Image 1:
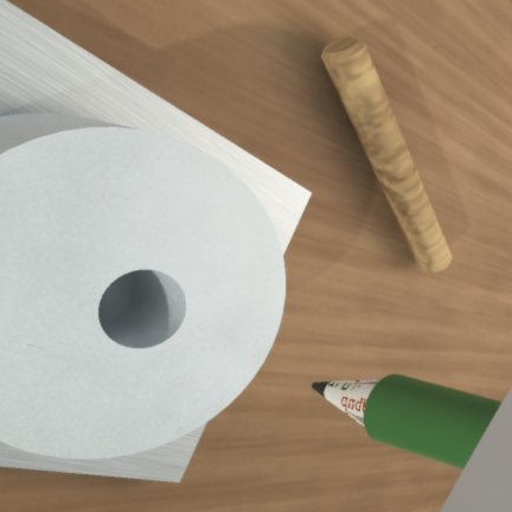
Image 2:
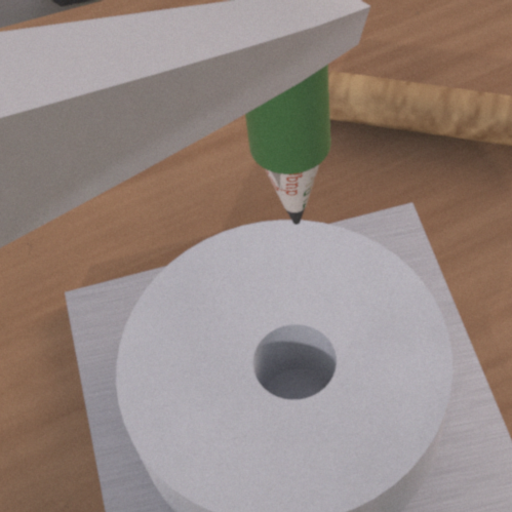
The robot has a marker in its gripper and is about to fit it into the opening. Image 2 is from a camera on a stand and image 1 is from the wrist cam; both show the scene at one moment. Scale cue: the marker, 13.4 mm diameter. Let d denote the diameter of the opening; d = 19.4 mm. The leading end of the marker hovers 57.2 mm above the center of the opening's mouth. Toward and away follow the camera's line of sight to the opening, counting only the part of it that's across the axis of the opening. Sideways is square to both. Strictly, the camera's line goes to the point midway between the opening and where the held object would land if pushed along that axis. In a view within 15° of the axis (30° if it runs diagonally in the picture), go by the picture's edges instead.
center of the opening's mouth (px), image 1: (144, 309)
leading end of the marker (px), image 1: (314, 385)
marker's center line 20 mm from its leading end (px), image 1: (389, 407)
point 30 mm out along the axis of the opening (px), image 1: (221, 342)
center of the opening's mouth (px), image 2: (294, 361)
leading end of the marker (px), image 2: (296, 221)
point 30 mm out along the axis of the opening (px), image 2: (287, 297)
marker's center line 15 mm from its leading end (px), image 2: (291, 165)
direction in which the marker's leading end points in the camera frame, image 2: [0.05, 0.57, 0.82]
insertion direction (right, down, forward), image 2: [0.04, 0.50, 0.87]
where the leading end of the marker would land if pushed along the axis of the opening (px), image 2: (307, 360)
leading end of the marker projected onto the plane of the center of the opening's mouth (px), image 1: (155, 316)
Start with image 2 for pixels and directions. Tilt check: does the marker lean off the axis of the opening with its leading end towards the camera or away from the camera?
towards
